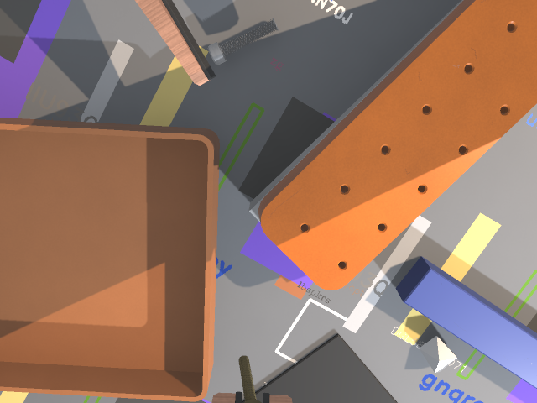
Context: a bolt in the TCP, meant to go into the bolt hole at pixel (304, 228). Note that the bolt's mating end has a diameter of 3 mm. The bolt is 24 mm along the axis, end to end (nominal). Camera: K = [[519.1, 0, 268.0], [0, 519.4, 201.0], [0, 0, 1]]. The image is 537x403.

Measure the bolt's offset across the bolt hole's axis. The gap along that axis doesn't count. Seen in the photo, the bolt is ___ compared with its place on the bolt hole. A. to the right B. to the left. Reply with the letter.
B
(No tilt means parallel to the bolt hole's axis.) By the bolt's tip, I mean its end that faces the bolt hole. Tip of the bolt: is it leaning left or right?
Left.
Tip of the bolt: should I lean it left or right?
Right.
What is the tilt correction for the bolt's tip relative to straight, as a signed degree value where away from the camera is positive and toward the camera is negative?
+6°
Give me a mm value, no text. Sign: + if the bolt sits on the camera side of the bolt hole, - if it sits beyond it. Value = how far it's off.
-13.4
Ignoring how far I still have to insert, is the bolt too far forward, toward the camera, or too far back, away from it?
It's too far back.
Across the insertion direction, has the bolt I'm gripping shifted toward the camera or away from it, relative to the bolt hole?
It has shifted away from the camera.
